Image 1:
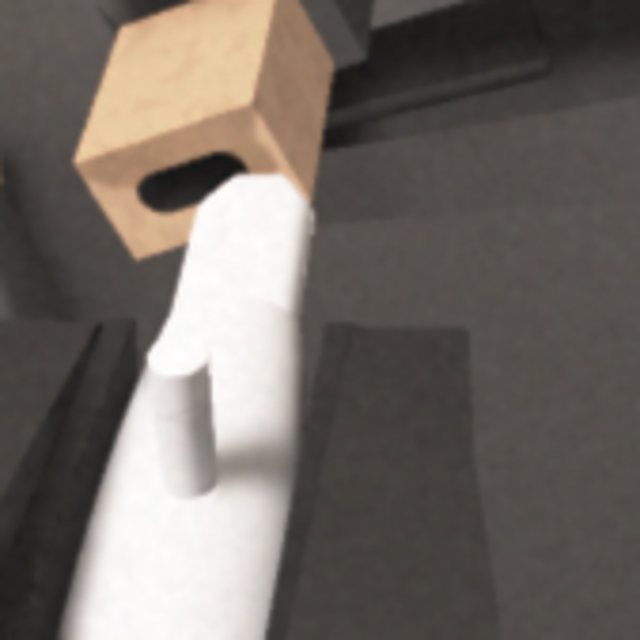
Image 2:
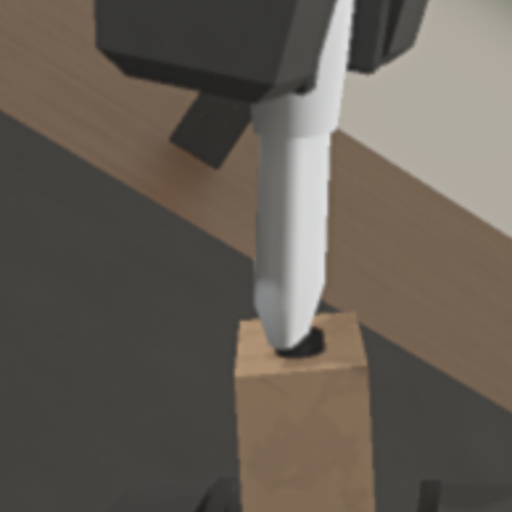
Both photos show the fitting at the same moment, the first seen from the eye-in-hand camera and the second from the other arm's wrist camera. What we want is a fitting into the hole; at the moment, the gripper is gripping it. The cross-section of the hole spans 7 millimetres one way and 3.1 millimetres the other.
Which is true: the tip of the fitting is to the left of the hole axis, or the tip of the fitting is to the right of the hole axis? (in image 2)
left
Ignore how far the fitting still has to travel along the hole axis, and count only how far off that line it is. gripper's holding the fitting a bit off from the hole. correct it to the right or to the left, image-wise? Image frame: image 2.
to the right
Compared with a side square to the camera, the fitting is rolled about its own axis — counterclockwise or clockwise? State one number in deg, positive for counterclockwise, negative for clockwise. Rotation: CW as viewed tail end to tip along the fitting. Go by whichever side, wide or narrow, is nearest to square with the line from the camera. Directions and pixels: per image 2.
-21.7
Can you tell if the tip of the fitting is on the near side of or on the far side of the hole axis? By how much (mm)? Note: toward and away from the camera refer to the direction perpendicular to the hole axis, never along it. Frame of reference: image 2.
near side, 4.3 mm
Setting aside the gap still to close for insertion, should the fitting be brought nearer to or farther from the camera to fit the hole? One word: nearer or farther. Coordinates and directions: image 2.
farther
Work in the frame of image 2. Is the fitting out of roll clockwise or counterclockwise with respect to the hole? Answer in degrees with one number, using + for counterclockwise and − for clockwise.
-22.9
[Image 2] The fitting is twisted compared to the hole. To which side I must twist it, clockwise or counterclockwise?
Counterclockwise
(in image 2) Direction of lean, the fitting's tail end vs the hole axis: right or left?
right
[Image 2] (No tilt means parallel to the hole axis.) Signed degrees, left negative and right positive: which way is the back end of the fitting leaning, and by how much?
+4.8°
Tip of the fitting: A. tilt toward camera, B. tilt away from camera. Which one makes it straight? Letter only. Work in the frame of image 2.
A
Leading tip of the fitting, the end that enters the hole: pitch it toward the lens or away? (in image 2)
Toward the lens
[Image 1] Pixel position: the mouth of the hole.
[192, 183]
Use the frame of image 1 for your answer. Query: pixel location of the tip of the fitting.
[260, 187]
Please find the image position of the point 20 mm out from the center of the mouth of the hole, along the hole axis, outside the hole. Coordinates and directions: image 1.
[123, 457]
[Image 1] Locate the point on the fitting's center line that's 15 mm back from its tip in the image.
[226, 363]
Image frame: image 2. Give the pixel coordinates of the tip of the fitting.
[288, 337]
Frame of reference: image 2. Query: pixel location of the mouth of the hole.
[299, 341]
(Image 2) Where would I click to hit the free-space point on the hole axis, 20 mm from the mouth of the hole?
[282, 21]
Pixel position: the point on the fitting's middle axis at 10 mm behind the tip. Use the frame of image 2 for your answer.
[294, 171]
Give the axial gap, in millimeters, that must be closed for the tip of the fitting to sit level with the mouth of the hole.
1.6 mm
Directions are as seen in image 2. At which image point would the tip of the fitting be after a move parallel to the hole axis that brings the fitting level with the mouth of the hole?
[289, 364]
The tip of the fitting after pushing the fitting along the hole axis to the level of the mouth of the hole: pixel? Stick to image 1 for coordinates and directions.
[264, 169]
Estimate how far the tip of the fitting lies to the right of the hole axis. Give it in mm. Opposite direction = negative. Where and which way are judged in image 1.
3.9
